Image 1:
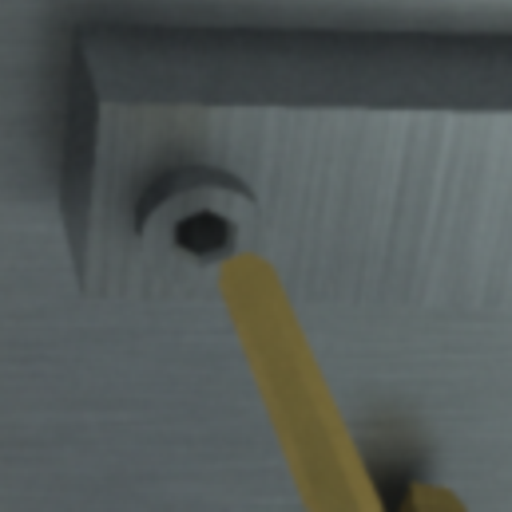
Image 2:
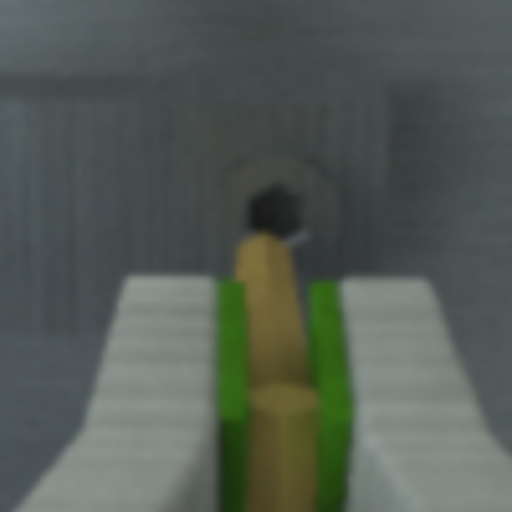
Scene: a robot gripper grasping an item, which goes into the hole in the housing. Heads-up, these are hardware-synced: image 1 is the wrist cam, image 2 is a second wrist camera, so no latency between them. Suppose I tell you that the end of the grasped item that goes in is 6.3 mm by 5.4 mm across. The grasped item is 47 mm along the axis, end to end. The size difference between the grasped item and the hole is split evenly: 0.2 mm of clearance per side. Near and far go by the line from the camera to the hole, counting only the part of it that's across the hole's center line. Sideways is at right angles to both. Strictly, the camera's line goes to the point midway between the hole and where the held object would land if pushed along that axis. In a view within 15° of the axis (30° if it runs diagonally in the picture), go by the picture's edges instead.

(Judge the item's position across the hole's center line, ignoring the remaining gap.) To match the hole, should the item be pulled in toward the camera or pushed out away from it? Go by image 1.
Pushed out
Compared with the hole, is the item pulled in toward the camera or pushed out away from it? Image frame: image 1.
Pulled in
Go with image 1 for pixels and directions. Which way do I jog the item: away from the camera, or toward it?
away
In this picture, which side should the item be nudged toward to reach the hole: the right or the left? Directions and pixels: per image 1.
It should be nudged toward the left.
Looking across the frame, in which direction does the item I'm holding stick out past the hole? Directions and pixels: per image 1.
To the right.
